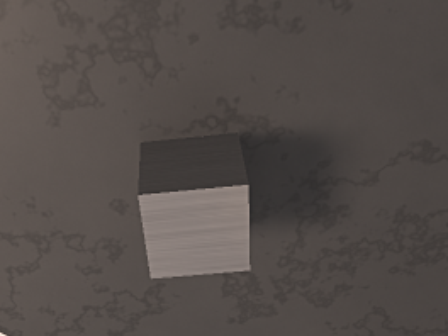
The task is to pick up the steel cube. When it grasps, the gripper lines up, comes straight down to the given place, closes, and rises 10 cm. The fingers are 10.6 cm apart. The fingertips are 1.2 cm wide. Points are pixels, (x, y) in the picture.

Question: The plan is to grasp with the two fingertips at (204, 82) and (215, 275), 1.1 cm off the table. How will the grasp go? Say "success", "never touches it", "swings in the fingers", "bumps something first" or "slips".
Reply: success
